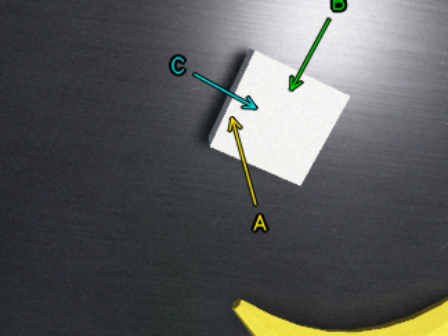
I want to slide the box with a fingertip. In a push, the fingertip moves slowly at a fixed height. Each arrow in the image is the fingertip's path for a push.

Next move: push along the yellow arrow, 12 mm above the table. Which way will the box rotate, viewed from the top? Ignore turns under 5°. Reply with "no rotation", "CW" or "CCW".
CW

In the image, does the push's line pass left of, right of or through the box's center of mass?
Left of it

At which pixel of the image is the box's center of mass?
[275, 117]

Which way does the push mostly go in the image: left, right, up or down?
up
